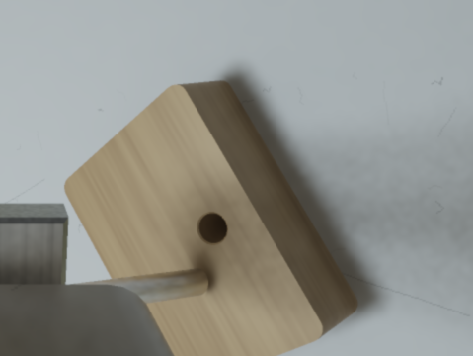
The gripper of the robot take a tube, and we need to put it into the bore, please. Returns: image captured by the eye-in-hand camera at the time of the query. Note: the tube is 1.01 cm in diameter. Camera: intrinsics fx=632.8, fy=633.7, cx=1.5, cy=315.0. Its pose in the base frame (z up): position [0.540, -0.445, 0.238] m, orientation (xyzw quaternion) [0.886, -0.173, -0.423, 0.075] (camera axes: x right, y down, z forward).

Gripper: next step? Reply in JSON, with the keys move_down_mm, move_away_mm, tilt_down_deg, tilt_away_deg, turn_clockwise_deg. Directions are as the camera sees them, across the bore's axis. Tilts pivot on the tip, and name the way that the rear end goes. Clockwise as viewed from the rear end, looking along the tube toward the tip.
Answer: {"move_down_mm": -15.9, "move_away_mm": -12.4, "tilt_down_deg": 12, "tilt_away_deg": -10, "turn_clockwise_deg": 0}
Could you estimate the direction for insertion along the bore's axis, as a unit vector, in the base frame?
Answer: [0.00, 0.00, -1.00]
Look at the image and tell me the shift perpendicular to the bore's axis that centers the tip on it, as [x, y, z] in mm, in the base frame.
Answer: [11.9, 16.3, 0.0]
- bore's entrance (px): (212, 228)
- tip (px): (197, 281)
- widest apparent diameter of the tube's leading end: 27 px
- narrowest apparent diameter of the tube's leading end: 20 px
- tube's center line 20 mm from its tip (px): (157, 287)
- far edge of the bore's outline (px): (199, 234)
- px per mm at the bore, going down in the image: 2.8
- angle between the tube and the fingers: 61 degrees
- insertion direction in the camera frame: [0.72, -0.28, 0.63]
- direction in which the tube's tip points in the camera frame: [0.87, -0.12, 0.47]
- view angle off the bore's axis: 31 degrees
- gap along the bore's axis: 2.7 mm
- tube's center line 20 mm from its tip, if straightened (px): (167, 296)
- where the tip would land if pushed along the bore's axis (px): (201, 280)
